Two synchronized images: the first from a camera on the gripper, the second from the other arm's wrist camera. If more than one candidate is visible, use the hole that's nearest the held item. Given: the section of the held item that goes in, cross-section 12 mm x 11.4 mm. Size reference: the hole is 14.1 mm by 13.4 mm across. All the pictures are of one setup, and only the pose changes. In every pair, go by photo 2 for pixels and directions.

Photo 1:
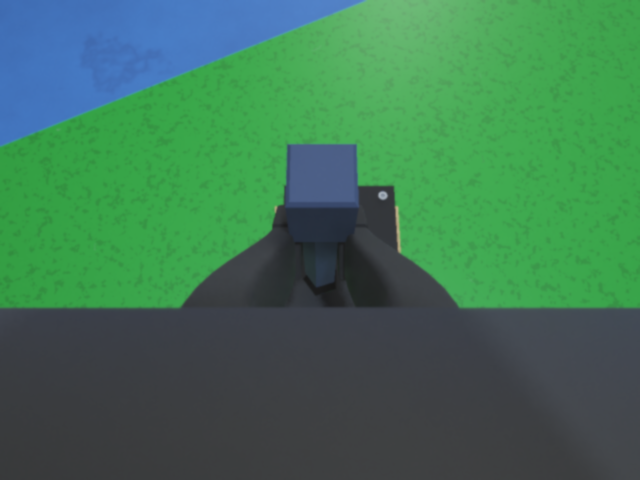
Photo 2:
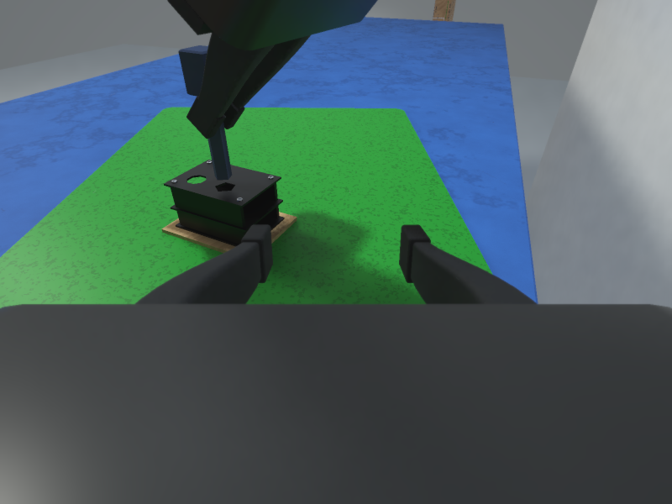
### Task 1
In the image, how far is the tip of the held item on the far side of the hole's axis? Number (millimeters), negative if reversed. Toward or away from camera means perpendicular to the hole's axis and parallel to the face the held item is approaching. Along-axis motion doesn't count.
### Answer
0.0

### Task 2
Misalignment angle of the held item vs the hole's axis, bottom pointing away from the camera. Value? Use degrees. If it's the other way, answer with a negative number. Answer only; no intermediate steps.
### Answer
0

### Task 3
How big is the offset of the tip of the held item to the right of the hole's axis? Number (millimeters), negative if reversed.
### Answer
0.0
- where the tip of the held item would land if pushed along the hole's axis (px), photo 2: [225, 187]
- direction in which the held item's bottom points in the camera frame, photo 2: [-0.01, 0.80, 0.60]
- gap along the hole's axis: 8.1 mm

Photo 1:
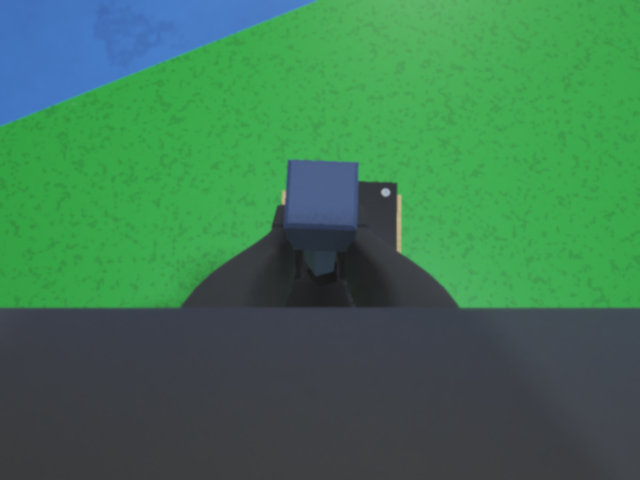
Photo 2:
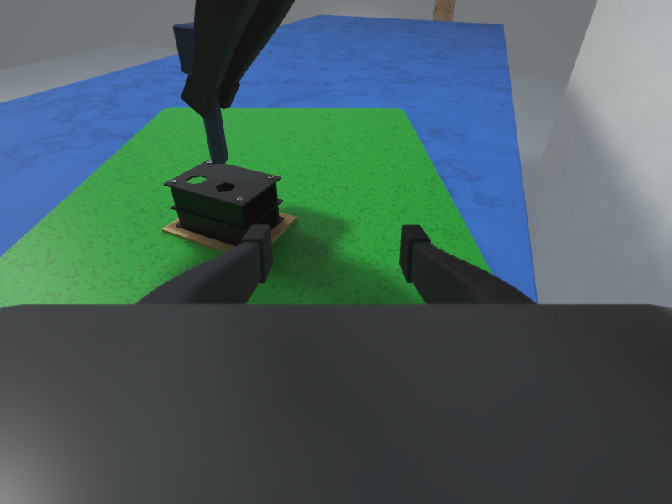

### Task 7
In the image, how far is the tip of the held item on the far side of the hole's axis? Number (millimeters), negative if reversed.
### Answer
-0.5

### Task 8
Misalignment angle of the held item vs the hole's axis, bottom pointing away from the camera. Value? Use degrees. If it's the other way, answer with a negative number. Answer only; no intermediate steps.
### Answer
0

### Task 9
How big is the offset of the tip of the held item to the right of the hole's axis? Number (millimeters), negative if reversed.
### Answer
-0.6
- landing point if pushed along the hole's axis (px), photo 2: [224, 187]
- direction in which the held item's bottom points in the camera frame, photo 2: [-0.02, 0.80, 0.60]
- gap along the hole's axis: 20.5 mm

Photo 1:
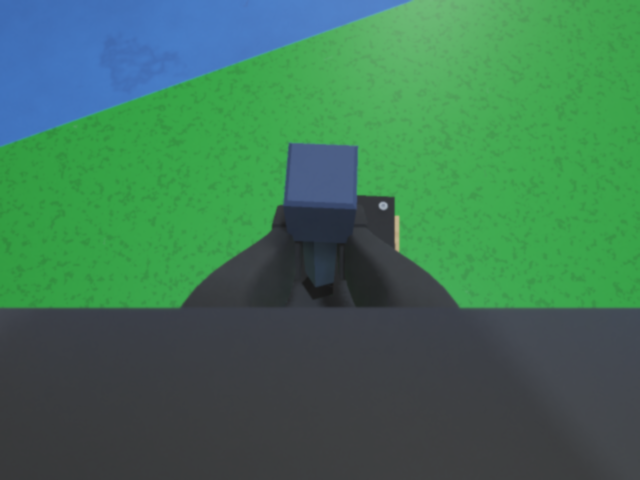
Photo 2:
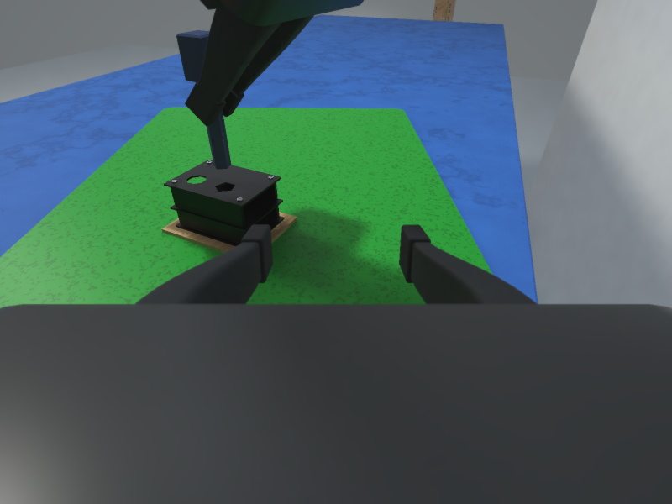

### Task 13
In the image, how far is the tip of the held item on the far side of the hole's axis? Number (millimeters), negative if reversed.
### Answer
0.5

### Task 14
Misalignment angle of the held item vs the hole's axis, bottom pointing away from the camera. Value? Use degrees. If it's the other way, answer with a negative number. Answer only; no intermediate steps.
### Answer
0

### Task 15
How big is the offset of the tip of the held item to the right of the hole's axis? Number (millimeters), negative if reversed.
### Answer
0.6
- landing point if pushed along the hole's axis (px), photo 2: [226, 186]
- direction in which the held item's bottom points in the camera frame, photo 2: [-0.01, 0.80, 0.60]
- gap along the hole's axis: 16.0 mm

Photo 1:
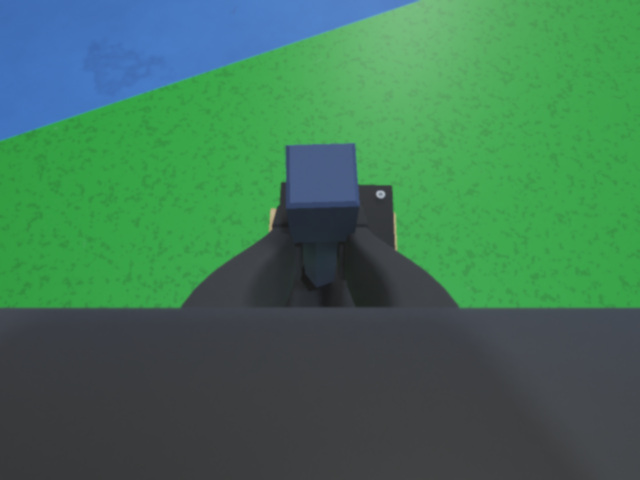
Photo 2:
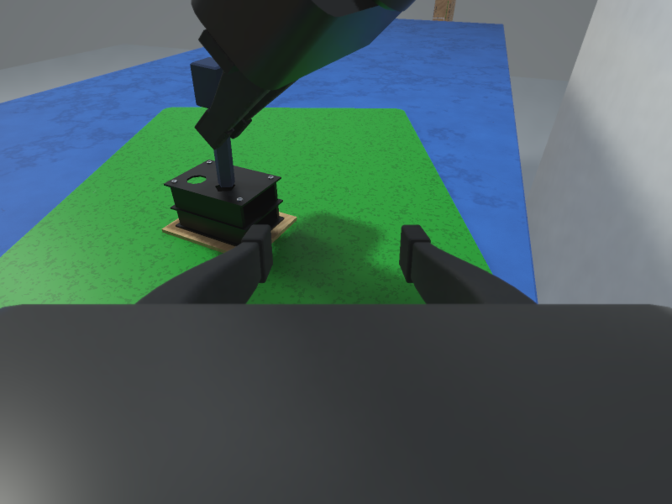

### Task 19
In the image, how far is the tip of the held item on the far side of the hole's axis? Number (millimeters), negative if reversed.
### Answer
1.6

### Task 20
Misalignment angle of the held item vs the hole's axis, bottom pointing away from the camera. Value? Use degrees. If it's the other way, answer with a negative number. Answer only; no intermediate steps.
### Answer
4

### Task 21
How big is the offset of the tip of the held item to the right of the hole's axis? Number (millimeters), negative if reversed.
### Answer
1.4
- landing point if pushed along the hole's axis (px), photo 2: [227, 185]
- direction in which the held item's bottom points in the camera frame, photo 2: [-0.08, 0.76, 0.64]
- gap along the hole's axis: 1.7 mm

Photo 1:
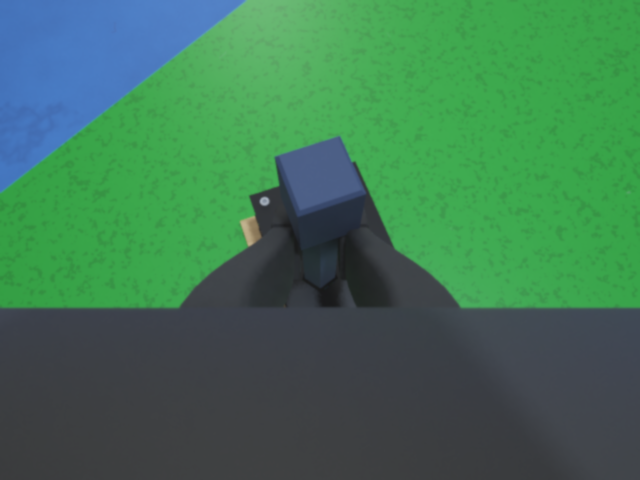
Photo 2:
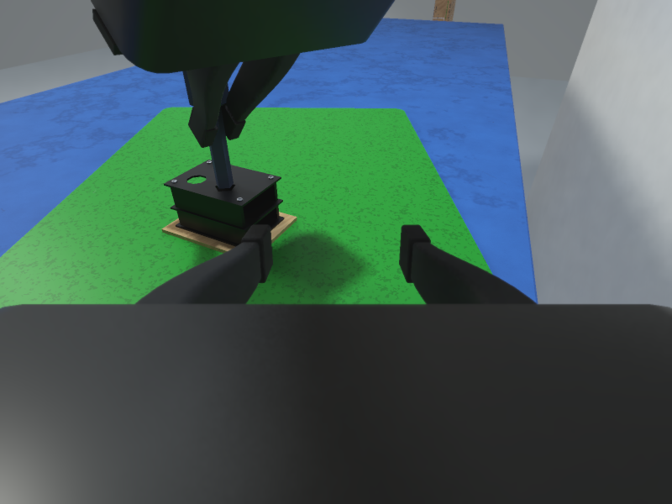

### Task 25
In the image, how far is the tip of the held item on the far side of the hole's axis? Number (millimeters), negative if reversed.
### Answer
-0.1

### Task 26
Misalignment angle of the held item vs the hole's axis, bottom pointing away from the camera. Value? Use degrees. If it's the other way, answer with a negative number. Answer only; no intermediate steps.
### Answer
0

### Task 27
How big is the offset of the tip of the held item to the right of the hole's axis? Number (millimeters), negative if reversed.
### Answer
0.1
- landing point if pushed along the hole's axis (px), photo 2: [225, 187]
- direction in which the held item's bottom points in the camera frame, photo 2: [-0.01, 0.80, 0.60]
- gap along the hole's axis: 1.6 mm
